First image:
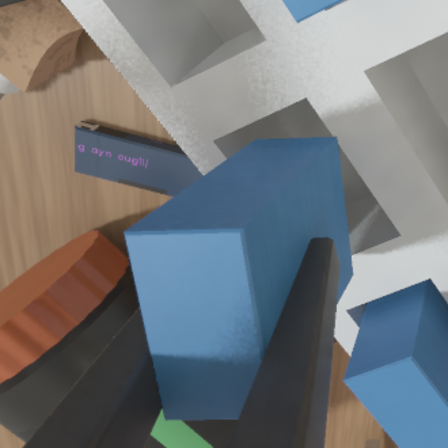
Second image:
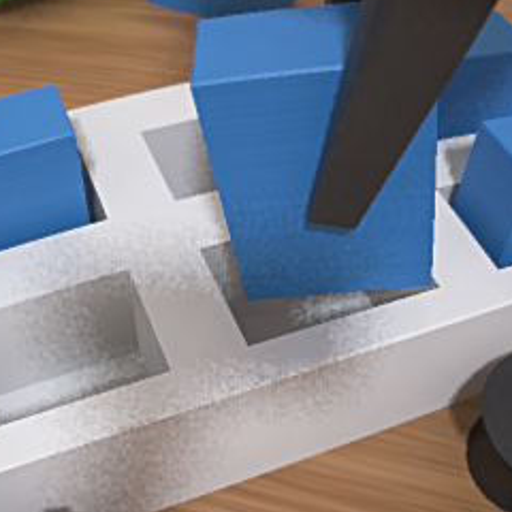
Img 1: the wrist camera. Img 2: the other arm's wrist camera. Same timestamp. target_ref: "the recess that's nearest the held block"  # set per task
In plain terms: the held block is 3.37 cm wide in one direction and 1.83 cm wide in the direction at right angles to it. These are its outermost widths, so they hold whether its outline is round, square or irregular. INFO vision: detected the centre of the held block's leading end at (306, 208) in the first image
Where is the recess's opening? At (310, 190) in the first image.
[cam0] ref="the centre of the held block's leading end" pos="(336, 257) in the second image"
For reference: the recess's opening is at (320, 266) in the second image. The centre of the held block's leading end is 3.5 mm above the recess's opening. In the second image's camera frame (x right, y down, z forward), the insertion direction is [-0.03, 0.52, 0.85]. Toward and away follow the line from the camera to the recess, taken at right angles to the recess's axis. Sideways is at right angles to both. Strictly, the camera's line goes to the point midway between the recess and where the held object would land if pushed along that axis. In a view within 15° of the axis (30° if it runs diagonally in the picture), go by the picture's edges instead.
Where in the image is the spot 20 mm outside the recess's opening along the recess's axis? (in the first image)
(281, 243)
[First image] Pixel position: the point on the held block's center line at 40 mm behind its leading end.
(226, 300)
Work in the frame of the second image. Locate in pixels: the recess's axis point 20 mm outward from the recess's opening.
(333, 191)
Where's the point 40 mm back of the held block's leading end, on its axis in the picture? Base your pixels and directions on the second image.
(316, 83)
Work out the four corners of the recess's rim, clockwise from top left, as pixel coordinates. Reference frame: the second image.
(199, 248), (379, 201), (440, 287), (248, 346)
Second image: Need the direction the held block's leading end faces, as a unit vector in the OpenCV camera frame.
[0.17, 0.52, 0.84]
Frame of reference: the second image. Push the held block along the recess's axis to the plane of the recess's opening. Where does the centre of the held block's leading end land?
(333, 269)
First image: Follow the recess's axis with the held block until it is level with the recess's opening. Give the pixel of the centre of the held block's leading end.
(311, 199)
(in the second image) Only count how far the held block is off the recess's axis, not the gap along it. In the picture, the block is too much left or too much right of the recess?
Too much right
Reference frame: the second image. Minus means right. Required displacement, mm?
2.6 mm
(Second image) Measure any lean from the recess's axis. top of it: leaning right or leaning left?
left
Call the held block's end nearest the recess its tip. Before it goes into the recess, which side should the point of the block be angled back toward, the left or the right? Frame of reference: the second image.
It should be angled back toward the left.
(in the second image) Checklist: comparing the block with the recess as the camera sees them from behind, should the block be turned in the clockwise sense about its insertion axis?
No
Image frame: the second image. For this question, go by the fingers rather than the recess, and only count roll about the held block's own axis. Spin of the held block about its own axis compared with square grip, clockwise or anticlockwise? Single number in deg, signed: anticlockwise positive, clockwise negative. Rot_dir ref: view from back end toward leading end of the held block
0
